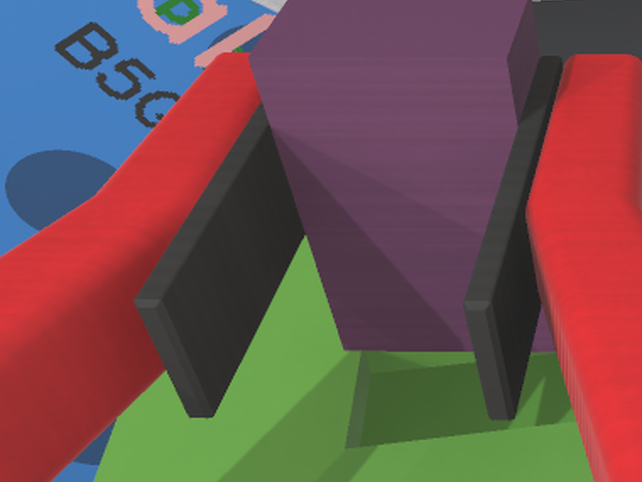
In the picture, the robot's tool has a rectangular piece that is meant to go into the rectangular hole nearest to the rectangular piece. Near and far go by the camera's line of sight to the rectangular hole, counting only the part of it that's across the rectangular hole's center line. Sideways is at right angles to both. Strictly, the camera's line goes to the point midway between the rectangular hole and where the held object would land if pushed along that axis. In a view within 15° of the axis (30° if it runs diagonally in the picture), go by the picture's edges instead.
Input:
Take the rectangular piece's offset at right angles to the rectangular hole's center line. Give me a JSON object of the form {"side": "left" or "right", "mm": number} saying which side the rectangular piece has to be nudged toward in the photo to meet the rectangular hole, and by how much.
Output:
{"side": "left", "mm": 0.7}

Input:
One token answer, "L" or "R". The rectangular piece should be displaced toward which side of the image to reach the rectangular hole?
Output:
L

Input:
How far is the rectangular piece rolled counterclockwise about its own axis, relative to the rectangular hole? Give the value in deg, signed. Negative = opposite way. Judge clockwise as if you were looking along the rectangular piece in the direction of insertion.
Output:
-9

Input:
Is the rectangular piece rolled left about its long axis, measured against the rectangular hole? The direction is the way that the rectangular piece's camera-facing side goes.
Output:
Yes

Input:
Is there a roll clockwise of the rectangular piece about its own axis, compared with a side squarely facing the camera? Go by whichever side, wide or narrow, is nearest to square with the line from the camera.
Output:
Yes

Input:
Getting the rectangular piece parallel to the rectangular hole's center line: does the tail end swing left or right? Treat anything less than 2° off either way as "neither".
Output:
neither

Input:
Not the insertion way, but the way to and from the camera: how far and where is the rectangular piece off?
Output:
4.0 mm too far from the camera

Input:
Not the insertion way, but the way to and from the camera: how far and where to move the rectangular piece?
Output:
4.0 mm closer to the camera

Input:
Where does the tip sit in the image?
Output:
(461, 311)

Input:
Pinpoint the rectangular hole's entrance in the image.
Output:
(472, 381)

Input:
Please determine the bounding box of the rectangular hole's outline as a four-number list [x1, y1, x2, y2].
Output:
[344, 320, 589, 449]

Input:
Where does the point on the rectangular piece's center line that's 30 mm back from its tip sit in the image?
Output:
(413, 99)

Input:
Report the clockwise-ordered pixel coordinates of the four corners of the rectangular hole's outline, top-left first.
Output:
(362, 345), (585, 320), (589, 419), (344, 449)

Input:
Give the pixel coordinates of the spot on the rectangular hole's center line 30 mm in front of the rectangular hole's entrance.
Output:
(425, 182)

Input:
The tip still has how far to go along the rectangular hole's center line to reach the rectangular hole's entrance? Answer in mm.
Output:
7.6 mm

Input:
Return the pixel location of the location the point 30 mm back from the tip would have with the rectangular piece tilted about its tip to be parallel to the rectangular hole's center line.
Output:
(413, 99)

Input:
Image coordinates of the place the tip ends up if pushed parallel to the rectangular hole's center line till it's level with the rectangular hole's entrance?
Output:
(472, 356)
